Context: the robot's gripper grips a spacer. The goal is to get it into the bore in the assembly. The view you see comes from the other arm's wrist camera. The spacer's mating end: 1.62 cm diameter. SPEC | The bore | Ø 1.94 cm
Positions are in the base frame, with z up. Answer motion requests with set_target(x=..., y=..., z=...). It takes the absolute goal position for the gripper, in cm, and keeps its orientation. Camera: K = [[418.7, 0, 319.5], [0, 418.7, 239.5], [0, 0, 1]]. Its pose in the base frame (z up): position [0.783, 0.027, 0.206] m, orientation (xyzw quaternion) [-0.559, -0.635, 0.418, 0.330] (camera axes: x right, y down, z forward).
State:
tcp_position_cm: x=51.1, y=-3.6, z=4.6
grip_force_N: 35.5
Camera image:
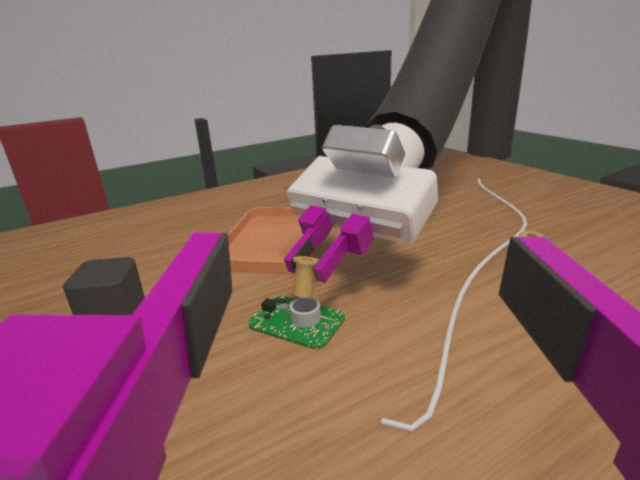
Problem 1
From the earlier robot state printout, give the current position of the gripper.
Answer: x=51.1, y=-3.6, z=4.6
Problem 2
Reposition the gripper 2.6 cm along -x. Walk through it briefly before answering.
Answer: Now at x=51.1, y=-3.6, z=4.6
Move by x=-2.6, y=0.0, z=0.0
x: 51.1 - 2.6 = 48.5
y: -3.6 + 0.0 = -3.6
z: 4.6 + 0.0 = 4.6
Answer: set_target(x=48.5, y=-3.6, z=4.6)
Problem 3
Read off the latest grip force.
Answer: 35.5 N
